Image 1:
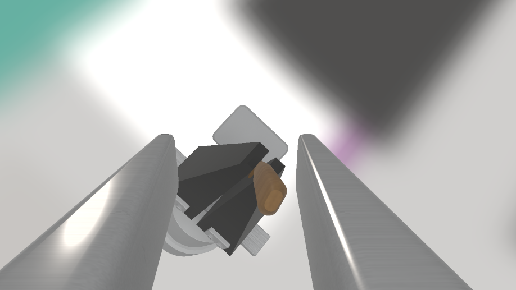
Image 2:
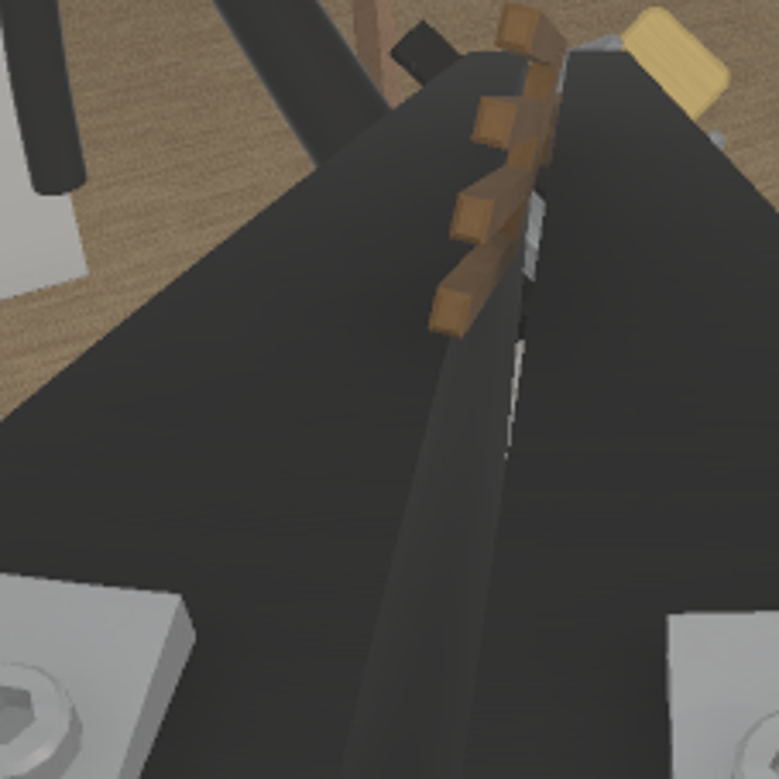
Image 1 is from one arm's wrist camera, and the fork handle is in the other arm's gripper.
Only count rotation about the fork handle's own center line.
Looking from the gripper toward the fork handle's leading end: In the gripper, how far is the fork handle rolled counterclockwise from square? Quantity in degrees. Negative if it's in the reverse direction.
-14.0
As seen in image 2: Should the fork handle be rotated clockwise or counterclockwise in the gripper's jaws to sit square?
counterclockwise
